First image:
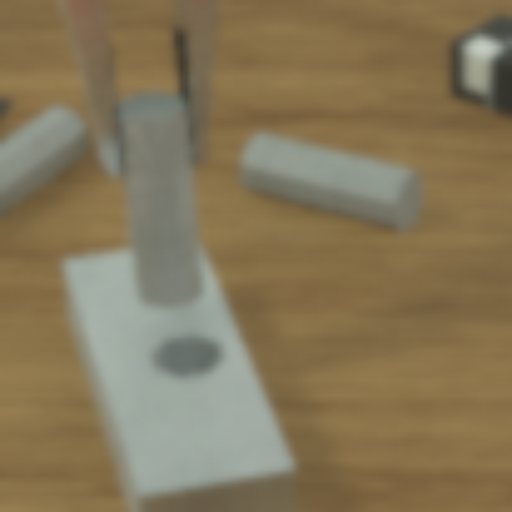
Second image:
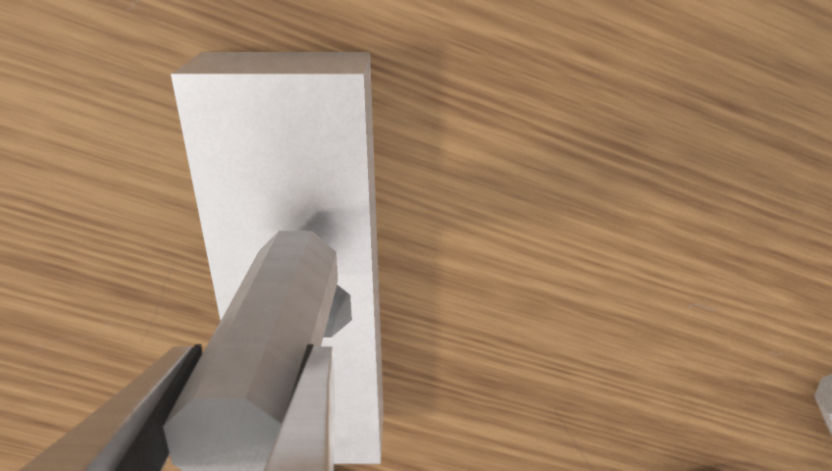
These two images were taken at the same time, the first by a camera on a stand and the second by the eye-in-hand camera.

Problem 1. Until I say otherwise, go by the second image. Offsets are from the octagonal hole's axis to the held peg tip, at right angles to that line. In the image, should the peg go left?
No
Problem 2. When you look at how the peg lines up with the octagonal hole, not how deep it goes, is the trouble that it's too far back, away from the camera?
No
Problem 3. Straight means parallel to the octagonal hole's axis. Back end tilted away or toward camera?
toward
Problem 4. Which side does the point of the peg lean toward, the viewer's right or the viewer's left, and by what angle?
The viewer's right, 2°
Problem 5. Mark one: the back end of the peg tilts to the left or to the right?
left
